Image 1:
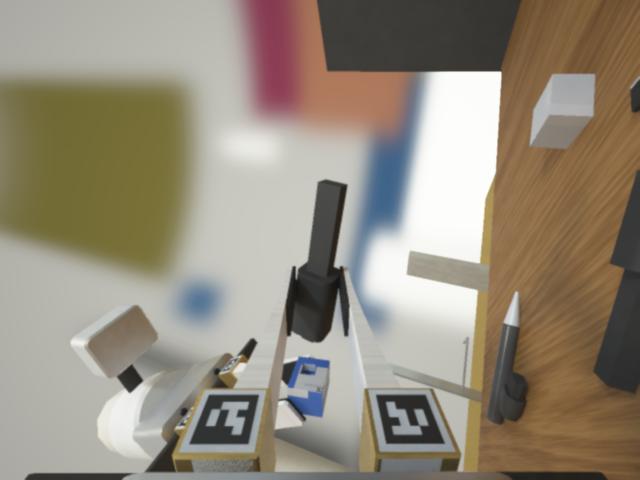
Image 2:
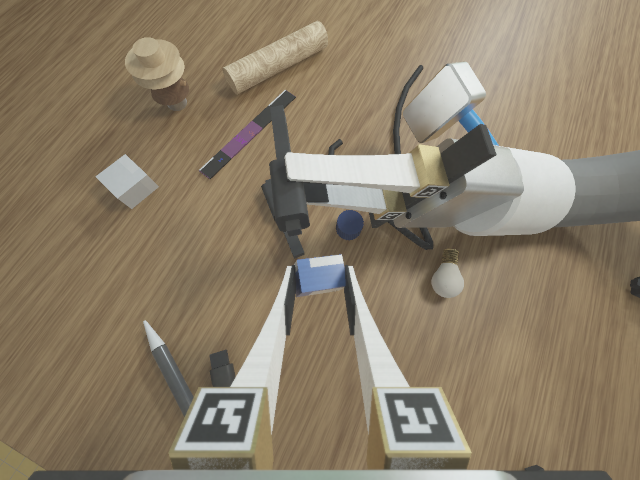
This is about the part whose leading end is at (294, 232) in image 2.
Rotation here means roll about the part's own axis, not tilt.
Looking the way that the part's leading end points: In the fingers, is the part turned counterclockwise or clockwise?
Clockwise

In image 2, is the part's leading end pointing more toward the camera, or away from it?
Toward

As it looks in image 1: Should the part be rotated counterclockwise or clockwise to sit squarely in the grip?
Counterclockwise

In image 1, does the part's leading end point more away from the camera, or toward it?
Away
